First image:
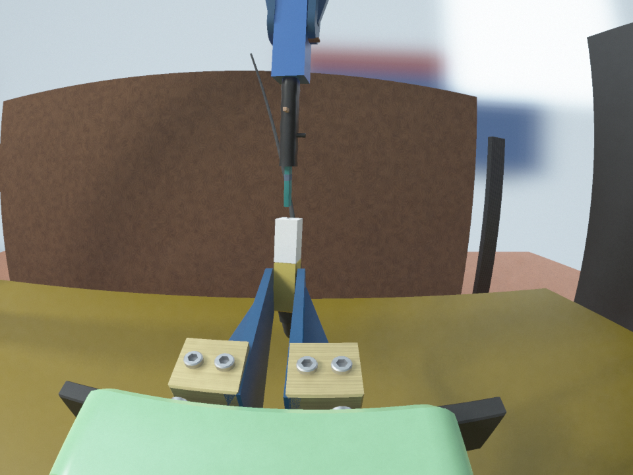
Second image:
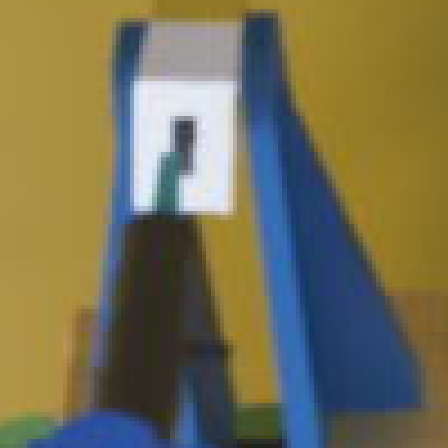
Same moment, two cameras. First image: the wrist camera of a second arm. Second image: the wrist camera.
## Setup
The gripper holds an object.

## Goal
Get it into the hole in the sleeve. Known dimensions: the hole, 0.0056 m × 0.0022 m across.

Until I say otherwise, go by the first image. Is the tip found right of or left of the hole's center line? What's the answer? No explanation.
Left
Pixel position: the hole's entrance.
(289, 218)
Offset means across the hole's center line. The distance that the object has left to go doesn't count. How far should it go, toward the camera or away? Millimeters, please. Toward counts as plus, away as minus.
-0.9 mm
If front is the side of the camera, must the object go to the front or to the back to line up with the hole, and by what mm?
To the back, 0.9 mm.
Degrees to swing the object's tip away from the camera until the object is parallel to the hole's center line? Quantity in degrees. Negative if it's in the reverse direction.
-6
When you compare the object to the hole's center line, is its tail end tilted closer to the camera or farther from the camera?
Closer
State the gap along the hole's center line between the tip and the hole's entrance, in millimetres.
4.9
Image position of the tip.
(287, 206)
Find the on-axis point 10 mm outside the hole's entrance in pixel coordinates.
(290, 193)
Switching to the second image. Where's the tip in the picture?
(170, 178)
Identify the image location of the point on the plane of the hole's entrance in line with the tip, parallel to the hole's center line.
(174, 157)
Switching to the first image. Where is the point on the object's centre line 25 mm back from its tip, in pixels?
(289, 141)
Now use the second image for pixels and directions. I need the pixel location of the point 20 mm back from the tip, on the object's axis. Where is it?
(153, 300)
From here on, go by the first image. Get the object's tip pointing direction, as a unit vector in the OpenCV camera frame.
[-0.03, 0.97, 0.23]
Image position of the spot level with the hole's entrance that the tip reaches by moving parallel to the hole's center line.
(287, 218)
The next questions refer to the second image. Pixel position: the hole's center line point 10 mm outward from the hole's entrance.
(176, 190)
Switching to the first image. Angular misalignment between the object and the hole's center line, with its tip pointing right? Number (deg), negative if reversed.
1
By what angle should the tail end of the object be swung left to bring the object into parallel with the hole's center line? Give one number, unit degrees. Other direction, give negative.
-1
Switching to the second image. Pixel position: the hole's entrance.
(183, 146)
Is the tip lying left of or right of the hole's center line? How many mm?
0.6 mm left
